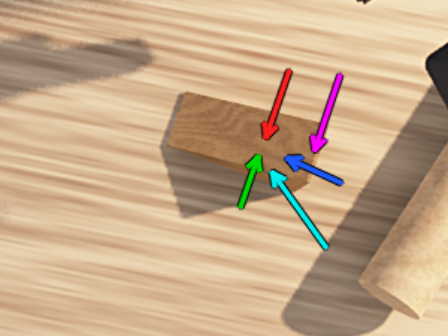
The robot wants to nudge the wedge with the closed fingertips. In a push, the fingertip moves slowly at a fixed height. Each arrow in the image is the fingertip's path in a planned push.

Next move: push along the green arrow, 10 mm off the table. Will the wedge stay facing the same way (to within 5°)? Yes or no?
Yes

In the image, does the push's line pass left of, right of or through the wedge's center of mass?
Through it

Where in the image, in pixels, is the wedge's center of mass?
(262, 144)

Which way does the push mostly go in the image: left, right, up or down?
up

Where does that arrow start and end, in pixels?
From (240, 206) to (257, 156)
